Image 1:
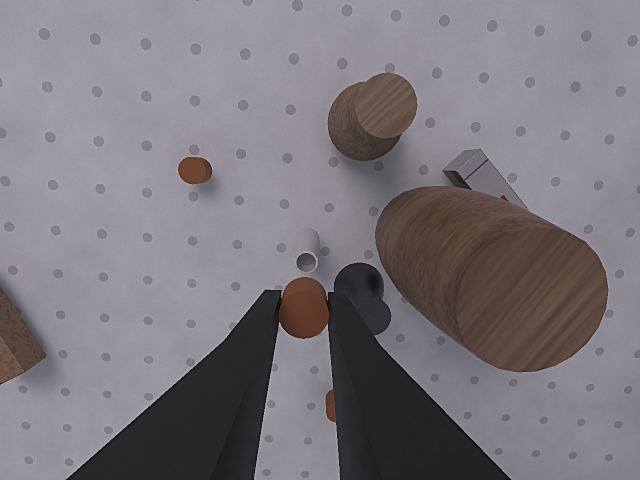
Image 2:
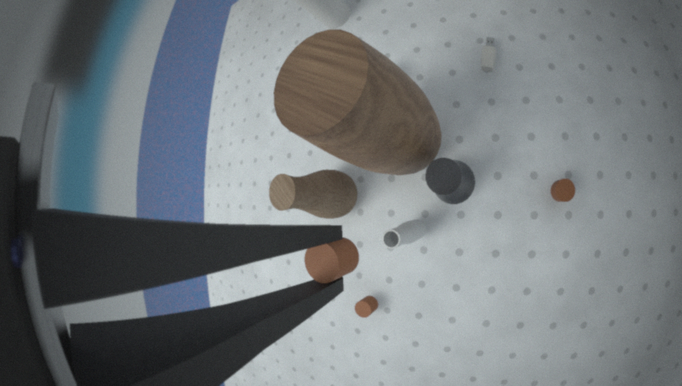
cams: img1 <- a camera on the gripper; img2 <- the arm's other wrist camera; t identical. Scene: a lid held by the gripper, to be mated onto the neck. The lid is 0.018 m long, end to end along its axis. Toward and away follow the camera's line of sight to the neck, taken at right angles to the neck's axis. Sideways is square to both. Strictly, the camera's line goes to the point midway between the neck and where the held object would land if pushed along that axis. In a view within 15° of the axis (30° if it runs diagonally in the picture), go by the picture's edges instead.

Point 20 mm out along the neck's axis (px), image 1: [305, 272]
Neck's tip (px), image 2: [391, 239]
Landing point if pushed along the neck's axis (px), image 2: [389, 239]
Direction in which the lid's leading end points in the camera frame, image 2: [0.53, 0.03, 0.84]
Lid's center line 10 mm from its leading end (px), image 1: [304, 307]
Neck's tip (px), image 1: [306, 262]
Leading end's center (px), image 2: [342, 255]
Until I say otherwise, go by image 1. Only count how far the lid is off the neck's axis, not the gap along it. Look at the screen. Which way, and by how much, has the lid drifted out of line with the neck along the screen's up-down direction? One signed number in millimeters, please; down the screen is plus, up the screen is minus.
-1 mm
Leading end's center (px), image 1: [304, 298]
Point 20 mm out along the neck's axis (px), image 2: [379, 243]
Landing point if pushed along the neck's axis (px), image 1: [306, 260]
